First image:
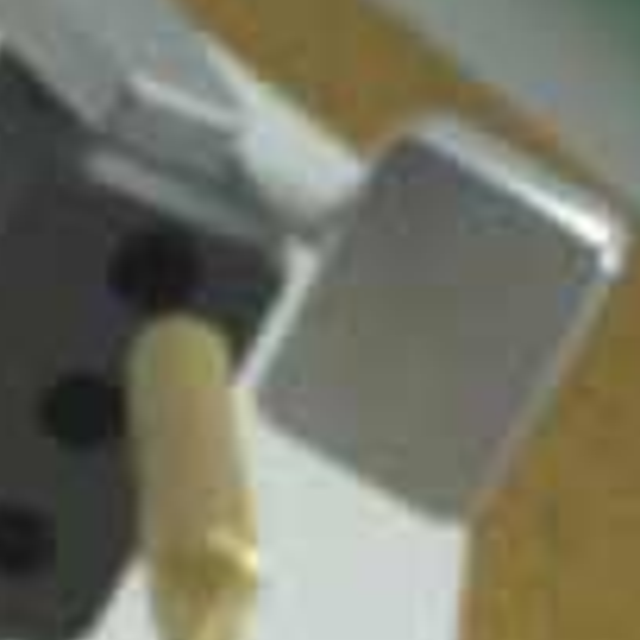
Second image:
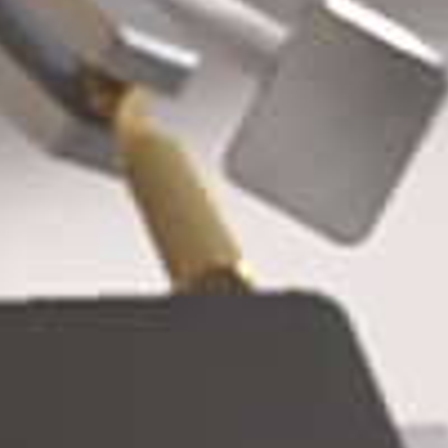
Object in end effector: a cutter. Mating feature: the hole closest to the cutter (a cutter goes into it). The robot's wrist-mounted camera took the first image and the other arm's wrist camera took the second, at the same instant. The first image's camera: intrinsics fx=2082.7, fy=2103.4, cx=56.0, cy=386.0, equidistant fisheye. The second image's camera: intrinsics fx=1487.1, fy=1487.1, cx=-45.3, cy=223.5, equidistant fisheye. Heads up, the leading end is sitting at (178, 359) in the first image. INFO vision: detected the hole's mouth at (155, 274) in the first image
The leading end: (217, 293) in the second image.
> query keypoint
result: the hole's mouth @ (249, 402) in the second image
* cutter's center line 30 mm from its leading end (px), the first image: (200, 552)
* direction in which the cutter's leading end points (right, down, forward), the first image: [0.00, -0.45, 0.89]
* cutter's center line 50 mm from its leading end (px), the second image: (130, 119)
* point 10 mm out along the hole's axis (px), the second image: (229, 337)
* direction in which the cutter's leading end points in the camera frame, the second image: [0.06, 0.40, -0.91]
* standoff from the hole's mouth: 20.5 mm
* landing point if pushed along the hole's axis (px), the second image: (255, 418)
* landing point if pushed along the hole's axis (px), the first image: (141, 260)

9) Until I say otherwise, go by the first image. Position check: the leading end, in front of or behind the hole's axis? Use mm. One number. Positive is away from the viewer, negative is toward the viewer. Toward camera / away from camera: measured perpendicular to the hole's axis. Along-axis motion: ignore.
-1.8

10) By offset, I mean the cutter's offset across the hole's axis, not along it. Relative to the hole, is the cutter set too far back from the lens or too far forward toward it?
Too far forward toward the lens, 1.8 mm.

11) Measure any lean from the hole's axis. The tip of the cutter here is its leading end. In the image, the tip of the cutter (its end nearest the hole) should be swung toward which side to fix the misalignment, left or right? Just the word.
left

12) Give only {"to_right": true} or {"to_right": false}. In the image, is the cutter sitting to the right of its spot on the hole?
{"to_right": false}

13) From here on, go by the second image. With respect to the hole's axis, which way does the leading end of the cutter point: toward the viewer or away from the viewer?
toward

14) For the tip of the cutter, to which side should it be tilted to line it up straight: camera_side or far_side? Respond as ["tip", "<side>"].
["tip", "far_side"]

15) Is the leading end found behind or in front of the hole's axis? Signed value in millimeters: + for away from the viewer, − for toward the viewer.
1.9

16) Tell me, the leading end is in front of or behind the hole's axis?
behind
